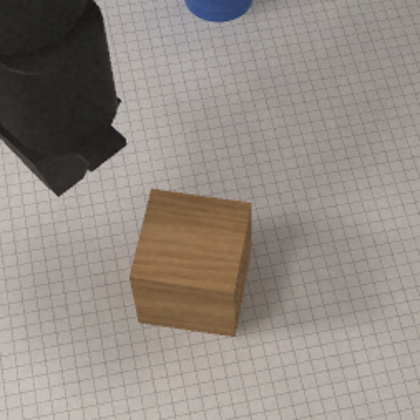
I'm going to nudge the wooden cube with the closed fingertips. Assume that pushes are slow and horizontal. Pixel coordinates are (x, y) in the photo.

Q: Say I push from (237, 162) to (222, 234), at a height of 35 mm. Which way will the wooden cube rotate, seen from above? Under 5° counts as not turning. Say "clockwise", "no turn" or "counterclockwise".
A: clockwise
